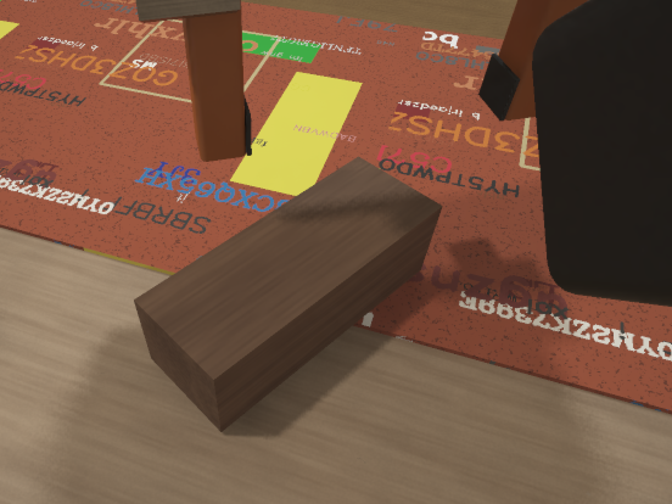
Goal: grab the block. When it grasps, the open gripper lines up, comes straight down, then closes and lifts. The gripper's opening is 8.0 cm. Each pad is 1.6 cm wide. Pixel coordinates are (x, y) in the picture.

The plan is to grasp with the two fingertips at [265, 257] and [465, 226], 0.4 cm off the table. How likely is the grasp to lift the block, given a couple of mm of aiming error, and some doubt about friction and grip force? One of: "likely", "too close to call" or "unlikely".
unlikely
